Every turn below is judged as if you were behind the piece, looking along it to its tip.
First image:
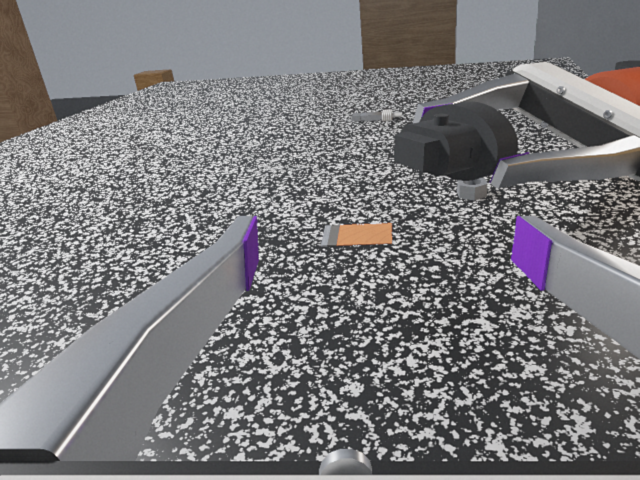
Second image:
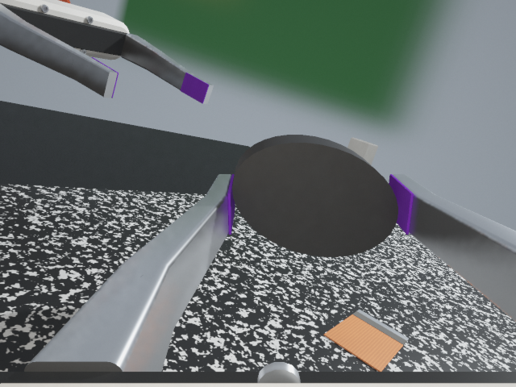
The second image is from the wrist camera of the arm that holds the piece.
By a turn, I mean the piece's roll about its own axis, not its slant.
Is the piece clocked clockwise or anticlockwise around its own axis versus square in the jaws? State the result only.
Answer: clockwise
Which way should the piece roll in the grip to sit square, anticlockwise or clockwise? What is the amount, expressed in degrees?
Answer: 18° anticlockwise
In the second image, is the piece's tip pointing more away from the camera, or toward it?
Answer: away
